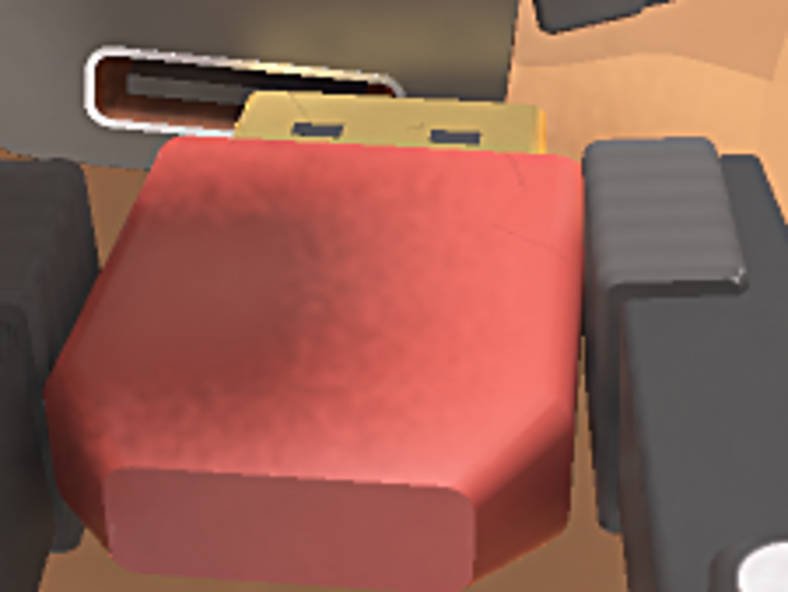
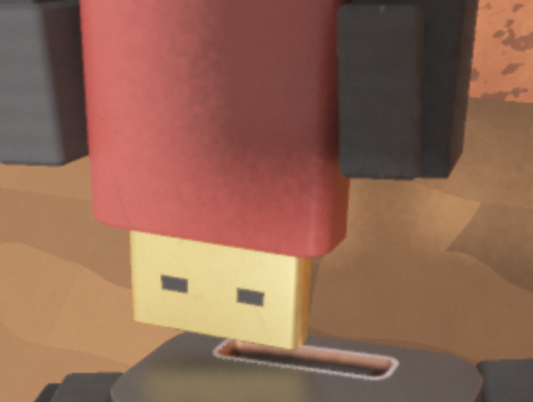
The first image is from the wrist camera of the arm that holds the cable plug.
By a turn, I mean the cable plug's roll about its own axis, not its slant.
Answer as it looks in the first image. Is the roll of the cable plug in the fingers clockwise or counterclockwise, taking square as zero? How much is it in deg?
2.9° clockwise

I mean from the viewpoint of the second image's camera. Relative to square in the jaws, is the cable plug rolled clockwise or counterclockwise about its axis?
clockwise

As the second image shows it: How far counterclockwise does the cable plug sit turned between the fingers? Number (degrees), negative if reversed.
-2.9

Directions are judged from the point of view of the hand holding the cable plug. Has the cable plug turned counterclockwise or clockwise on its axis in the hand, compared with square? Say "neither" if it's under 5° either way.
neither
